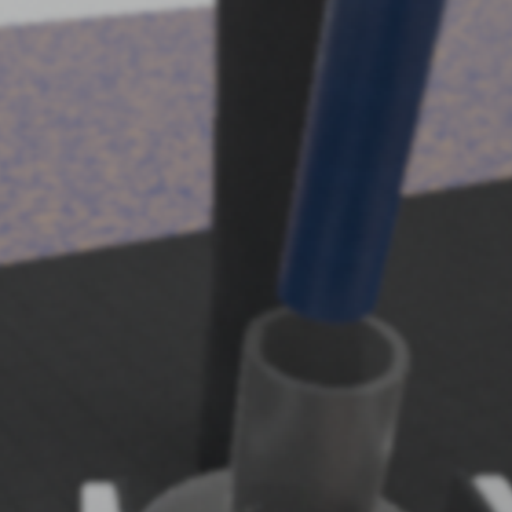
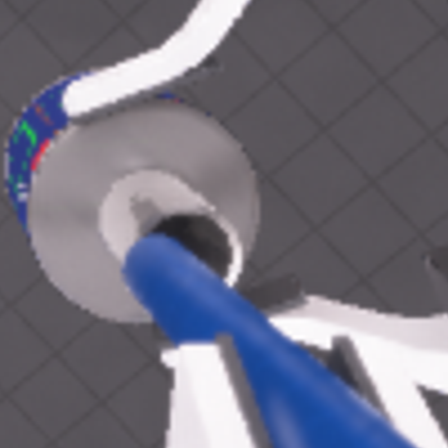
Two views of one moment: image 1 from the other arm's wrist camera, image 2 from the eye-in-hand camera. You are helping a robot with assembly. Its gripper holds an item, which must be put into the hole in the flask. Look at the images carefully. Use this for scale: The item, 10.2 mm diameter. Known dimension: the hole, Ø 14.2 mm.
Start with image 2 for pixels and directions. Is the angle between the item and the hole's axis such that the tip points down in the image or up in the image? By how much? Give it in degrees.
2° down
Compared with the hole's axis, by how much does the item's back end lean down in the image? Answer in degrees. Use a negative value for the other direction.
-2
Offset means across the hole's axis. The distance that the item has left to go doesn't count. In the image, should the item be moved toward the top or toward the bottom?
Top
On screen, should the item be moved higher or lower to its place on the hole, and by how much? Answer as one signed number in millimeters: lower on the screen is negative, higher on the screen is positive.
+0.9 mm
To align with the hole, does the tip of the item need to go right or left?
right
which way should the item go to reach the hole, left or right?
right
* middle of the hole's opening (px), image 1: [325, 347]
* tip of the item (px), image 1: [326, 295]
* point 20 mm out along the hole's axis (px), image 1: [352, 178]
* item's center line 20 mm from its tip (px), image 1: [361, 127]
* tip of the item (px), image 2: [156, 268]
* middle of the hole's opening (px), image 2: [186, 257]
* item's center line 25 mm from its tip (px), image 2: [192, 305]
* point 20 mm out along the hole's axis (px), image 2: [216, 291]
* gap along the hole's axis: 3.2 mm
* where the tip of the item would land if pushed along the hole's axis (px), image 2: [152, 263]
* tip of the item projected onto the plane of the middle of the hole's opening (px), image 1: [322, 319]
